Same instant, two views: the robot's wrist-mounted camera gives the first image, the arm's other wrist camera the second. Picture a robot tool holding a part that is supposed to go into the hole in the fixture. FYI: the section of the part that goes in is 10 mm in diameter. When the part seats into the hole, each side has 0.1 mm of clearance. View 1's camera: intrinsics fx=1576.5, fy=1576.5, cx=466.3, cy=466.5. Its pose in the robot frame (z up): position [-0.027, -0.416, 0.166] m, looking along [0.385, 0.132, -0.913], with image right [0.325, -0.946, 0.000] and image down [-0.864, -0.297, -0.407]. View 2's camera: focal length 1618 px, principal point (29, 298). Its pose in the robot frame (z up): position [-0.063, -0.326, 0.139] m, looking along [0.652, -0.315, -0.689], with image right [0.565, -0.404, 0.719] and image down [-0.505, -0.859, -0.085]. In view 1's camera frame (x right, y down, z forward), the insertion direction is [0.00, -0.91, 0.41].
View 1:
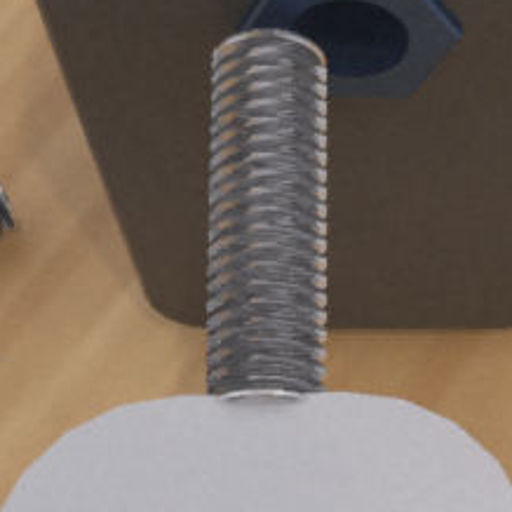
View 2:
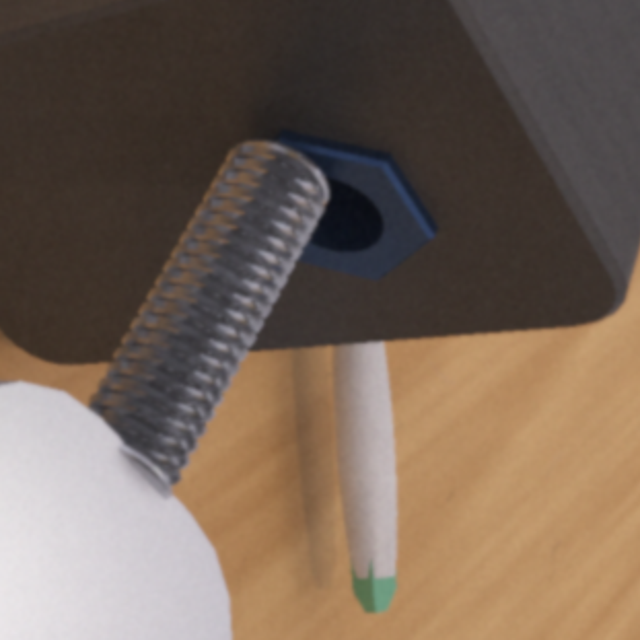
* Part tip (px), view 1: (269, 57)
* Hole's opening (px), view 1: (349, 39)
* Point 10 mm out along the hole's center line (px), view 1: (346, 136)
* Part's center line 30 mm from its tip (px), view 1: (266, 385)
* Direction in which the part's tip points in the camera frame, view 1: [-0.03, -0.96, 0.29]
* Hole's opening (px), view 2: (329, 214)
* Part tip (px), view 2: (280, 173)
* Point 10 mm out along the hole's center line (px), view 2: (294, 297)
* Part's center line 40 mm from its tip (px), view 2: (73, 548)
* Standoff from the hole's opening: 1.2 mm
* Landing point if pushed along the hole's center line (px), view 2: (284, 164)
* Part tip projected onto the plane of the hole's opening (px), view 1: (270, 46)
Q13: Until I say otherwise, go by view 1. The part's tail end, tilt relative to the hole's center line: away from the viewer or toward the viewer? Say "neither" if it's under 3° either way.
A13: Away
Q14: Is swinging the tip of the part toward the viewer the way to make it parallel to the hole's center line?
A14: No
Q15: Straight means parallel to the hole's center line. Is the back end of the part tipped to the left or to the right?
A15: right
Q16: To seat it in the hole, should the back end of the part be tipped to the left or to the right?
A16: left
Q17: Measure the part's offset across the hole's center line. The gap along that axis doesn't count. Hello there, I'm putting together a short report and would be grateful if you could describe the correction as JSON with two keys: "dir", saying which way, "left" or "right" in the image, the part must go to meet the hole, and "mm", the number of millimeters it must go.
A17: {"dir": "right", "mm": 6.8}
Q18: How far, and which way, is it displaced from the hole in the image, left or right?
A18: 6.8 mm left
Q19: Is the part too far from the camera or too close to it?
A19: Too far from the camera, by 1.7 mm.
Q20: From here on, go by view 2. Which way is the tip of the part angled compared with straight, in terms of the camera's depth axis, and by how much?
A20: Toward the camera, 6°
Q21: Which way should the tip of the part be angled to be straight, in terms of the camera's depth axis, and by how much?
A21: Away from the camera, 6°
